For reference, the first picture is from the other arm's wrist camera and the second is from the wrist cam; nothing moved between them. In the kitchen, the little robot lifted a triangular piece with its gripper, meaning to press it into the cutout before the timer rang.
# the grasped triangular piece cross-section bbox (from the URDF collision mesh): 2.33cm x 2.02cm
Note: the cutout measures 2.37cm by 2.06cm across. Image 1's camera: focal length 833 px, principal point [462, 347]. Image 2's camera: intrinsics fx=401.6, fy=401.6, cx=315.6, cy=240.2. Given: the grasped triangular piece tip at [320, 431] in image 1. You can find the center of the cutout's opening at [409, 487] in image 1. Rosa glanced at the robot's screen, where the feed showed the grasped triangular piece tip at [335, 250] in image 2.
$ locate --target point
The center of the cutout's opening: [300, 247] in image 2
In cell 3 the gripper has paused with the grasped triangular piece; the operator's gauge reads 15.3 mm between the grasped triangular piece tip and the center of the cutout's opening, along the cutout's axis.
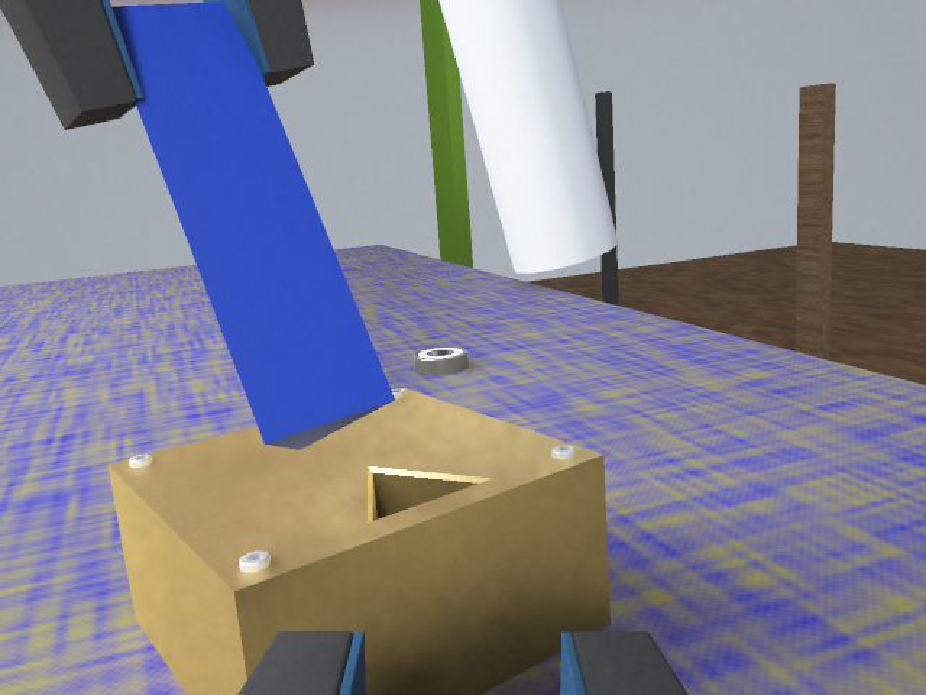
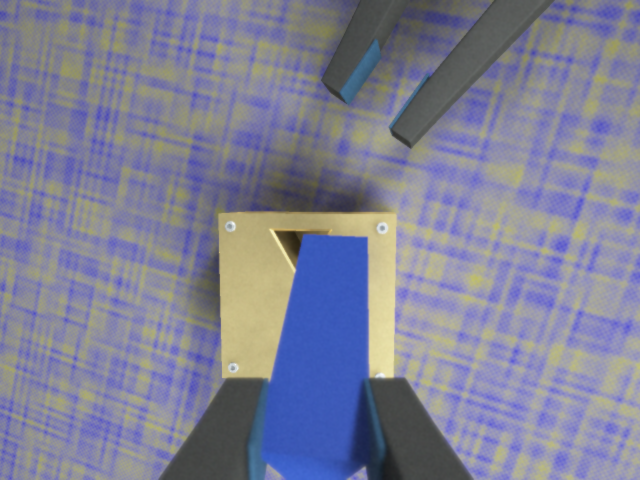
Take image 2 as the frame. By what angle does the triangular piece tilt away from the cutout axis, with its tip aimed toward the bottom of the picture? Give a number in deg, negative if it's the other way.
-29

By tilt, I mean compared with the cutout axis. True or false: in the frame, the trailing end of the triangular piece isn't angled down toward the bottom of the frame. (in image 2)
False
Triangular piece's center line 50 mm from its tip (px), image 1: [218, 170]
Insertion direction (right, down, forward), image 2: [0.17, -0.09, 0.98]
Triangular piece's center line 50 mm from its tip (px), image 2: [324, 359]
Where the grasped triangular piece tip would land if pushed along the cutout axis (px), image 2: [340, 246]
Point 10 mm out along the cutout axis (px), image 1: [404, 435]

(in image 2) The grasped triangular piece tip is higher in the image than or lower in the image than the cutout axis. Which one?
Higher

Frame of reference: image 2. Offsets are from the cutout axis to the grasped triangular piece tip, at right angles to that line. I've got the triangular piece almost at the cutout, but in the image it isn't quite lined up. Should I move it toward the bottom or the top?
bottom
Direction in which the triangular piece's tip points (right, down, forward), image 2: [0.10, -0.57, 0.82]

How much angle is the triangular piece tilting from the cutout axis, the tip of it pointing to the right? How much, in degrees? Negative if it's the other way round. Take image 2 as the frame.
-3

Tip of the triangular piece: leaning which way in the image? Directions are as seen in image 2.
Left
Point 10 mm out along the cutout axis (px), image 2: [295, 250]

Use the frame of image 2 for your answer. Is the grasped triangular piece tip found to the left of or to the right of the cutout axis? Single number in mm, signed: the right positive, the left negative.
16.5

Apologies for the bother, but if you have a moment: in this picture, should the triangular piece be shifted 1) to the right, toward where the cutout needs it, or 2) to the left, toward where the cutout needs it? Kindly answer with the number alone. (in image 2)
2
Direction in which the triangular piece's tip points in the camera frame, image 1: [0.39, 0.91, -0.16]
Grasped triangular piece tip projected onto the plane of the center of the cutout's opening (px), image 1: [330, 516]
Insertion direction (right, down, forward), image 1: [0.07, 0.97, 0.22]
